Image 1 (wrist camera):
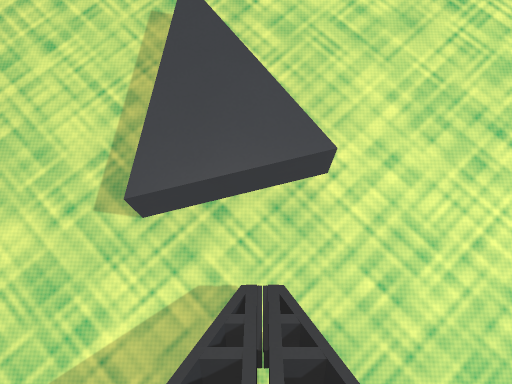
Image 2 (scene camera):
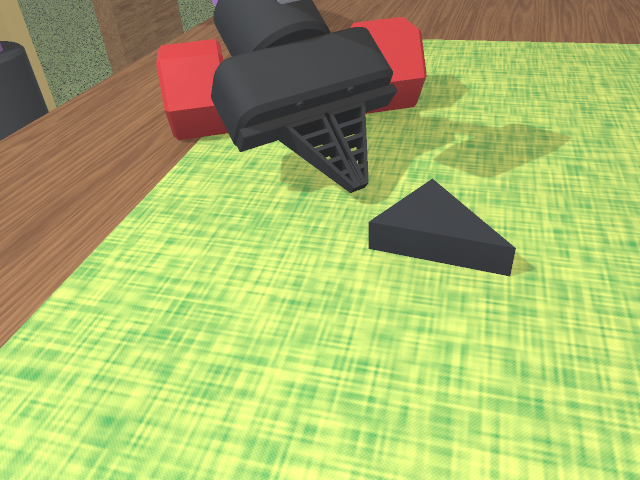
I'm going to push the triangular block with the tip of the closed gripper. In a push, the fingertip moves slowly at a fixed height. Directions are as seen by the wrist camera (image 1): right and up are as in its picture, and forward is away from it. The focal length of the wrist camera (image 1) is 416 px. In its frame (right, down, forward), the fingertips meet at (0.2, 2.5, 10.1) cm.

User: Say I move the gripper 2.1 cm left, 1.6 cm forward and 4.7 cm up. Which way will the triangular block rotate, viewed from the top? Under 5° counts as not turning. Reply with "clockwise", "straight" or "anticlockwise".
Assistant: clockwise

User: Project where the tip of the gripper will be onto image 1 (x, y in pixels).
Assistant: (187, 114)

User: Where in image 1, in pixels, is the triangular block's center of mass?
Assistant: (217, 115)
